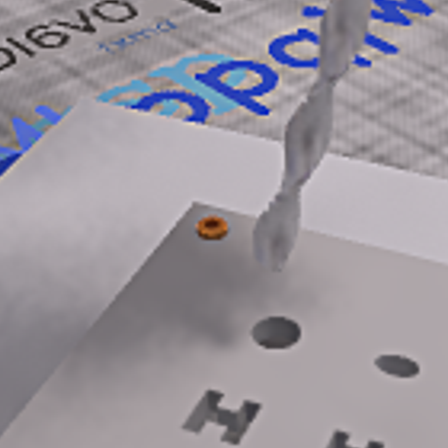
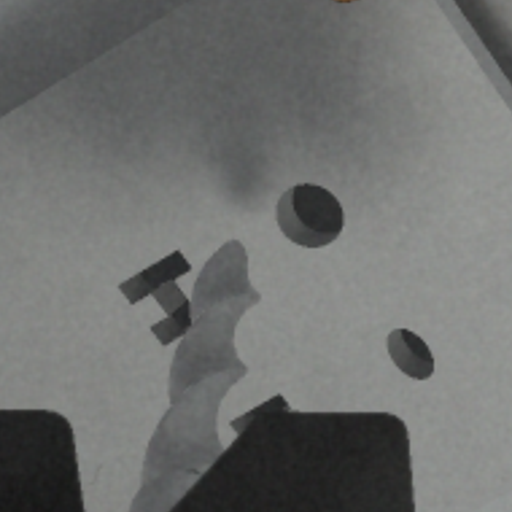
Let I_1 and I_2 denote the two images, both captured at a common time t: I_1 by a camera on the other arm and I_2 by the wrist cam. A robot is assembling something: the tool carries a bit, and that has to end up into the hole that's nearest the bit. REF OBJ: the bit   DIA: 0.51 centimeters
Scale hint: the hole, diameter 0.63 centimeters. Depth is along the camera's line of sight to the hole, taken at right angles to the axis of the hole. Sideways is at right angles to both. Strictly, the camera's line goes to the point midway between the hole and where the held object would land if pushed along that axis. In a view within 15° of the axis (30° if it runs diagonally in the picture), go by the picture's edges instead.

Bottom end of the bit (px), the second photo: (233, 267)
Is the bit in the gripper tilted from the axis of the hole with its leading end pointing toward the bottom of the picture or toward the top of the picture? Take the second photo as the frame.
Up
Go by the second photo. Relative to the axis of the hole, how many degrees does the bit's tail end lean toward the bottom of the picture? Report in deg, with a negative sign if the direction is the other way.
14
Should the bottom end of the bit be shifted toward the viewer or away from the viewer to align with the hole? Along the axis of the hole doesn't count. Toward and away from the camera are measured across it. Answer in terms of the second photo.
Toward
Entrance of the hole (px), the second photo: (309, 215)
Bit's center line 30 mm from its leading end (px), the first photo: (345, 21)
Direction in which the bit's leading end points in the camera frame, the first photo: [-0.31, 0.82, 0.48]
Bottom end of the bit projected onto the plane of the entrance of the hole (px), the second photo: (295, 215)
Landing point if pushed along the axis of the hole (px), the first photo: (267, 336)
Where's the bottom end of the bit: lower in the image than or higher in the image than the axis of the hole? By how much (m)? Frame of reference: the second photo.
Higher, 0.001 m
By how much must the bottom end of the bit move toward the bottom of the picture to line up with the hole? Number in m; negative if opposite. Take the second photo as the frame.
0.001
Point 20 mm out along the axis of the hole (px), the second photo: (202, 307)
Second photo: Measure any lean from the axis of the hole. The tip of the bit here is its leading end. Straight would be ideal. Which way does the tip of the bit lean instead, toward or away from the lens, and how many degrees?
Away from the lens, 15°
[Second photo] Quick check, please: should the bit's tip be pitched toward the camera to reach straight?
Yes
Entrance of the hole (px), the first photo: (276, 332)
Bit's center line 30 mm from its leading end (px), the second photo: (190, 448)
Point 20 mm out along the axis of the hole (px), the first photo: (274, 202)
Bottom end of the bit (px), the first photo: (266, 261)
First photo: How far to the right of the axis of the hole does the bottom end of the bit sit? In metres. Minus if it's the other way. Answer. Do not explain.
-0.001
